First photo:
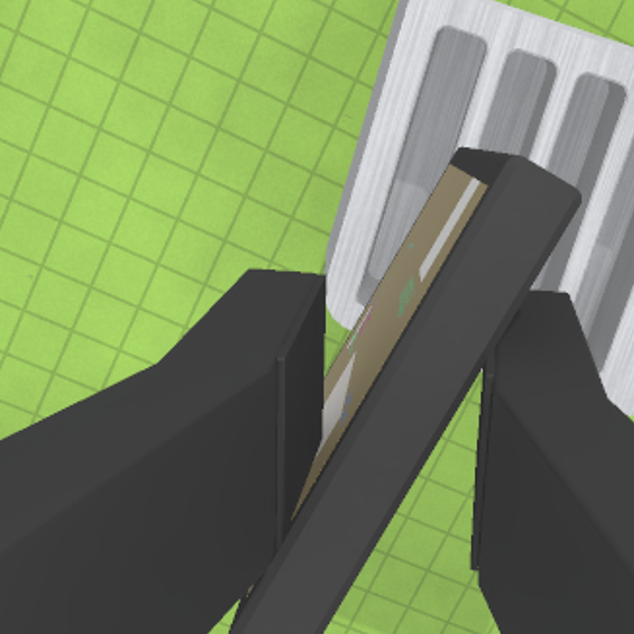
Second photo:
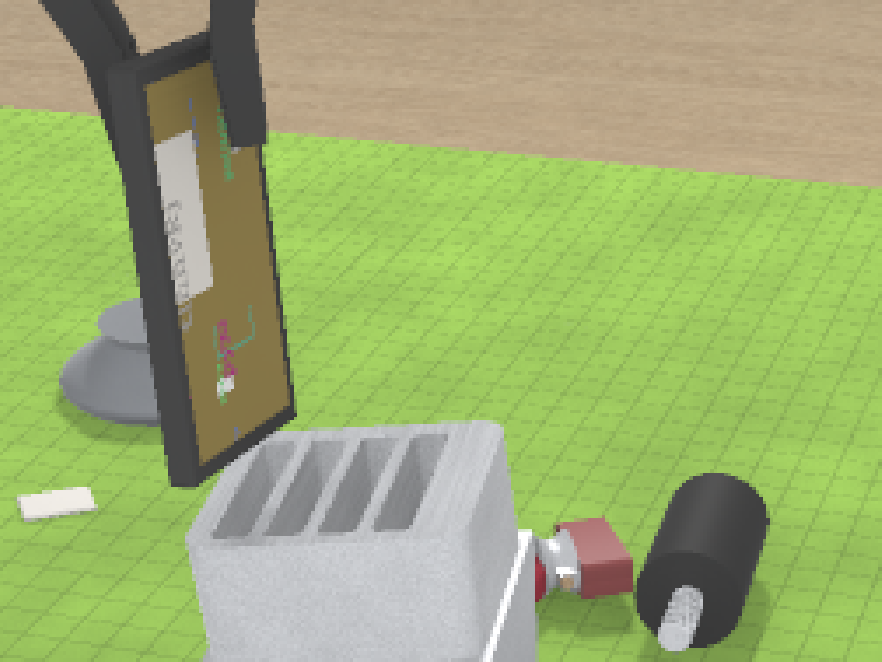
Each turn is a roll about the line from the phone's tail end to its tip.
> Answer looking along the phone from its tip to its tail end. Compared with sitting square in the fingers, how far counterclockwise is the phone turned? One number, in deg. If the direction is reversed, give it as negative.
+26.3
